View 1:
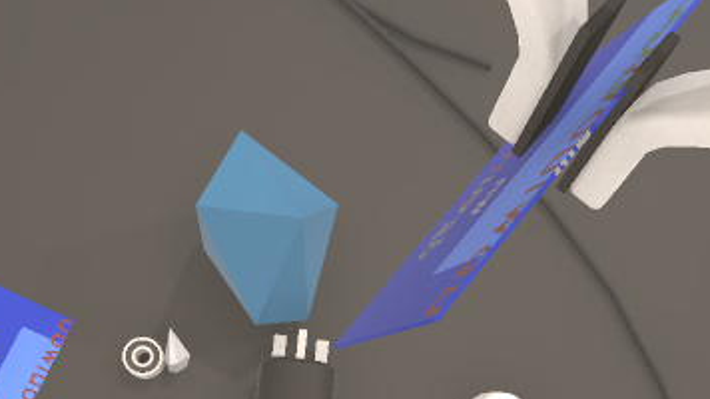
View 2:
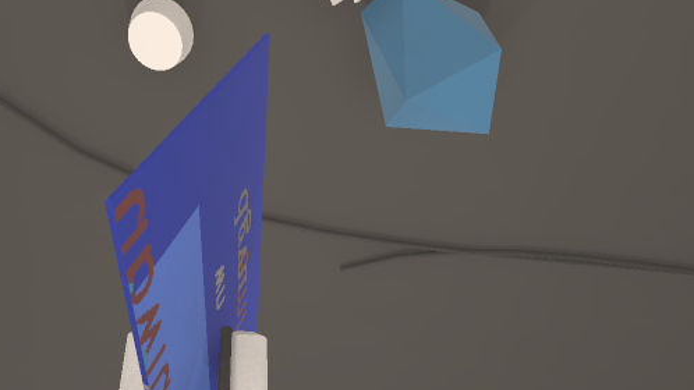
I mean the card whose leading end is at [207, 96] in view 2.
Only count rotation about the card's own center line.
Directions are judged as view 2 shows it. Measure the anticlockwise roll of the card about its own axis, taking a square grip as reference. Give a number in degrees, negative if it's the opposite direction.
-19
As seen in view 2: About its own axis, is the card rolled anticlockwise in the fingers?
no
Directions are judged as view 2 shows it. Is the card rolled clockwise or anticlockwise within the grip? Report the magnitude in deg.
19° clockwise
